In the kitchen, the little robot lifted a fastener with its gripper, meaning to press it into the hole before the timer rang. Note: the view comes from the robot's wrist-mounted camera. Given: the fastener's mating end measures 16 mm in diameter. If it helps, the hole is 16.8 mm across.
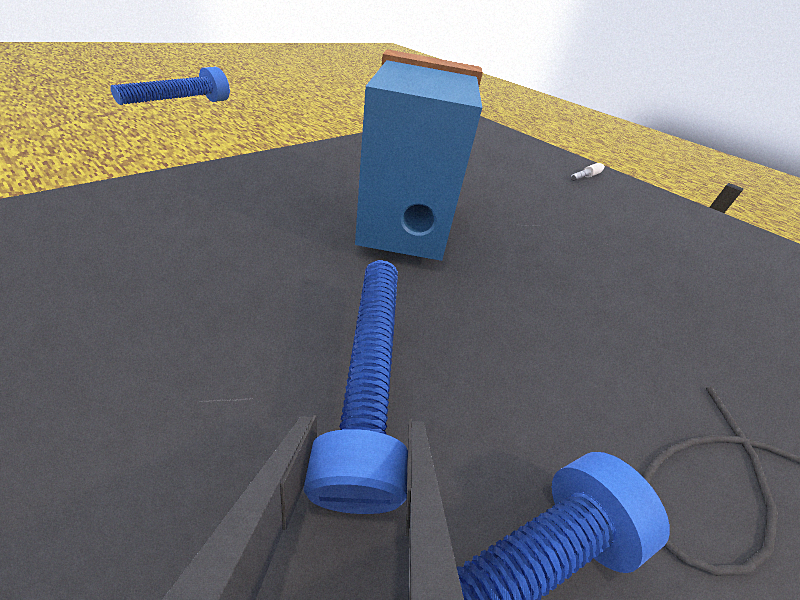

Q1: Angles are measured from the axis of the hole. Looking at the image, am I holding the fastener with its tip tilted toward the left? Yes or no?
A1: Yes
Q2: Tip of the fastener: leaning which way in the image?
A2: Left
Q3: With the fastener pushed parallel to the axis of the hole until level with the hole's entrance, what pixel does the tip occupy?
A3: x=392, y=230
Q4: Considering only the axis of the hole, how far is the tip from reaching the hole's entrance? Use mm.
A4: 38 mm
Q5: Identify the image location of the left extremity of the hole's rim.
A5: x=403, y=216
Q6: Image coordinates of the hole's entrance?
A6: x=418, y=220
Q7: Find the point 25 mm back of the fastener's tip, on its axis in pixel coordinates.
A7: x=377, y=310
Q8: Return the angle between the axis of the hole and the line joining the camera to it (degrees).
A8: 29°
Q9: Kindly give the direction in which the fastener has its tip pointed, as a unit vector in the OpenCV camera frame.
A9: [0.04, -0.72, 0.70]
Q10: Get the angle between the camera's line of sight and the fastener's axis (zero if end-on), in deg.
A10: 42°
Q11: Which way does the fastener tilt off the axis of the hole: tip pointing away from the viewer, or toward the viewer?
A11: Toward
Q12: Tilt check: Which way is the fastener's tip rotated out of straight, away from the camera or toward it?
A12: The tip is rotated 4° toward the camera.
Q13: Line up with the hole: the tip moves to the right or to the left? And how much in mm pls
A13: Right, 13 mm
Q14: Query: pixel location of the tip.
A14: x=381, y=272
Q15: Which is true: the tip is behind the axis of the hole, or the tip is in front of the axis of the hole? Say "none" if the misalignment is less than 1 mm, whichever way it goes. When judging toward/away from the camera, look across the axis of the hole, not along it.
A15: Behind
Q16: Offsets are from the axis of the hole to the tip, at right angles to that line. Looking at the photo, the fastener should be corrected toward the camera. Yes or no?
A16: Yes
